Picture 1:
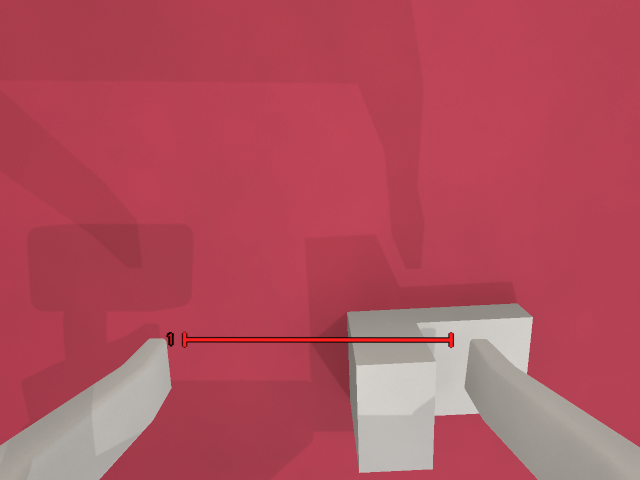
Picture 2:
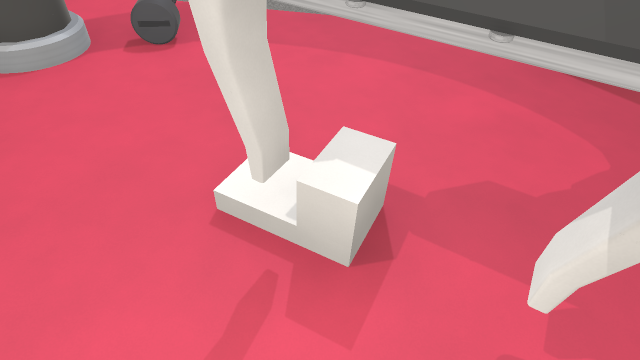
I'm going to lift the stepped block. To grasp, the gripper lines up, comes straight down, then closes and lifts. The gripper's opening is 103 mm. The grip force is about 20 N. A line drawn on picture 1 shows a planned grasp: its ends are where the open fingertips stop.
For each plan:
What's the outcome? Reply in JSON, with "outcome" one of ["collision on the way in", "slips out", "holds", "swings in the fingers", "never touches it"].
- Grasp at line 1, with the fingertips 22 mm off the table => {"outcome": "holds"}
